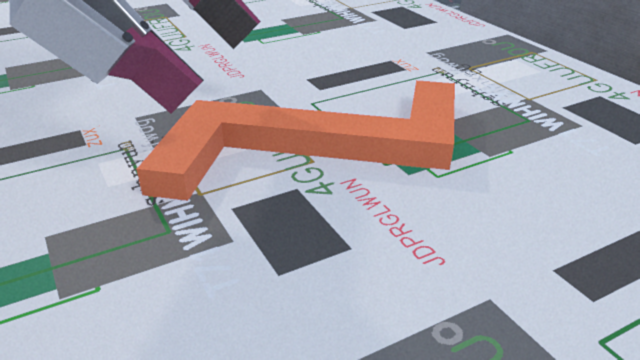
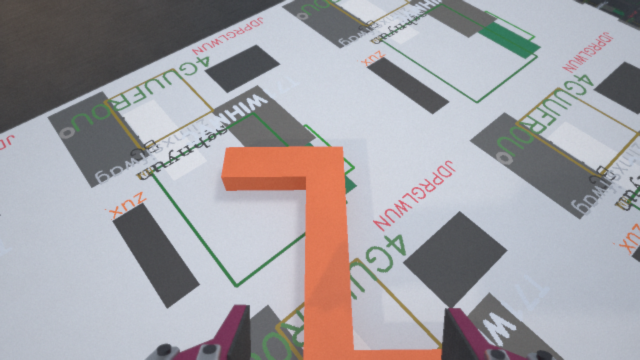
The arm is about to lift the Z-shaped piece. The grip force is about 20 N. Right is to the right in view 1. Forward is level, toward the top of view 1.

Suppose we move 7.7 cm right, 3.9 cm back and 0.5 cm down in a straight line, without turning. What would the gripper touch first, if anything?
Nothing
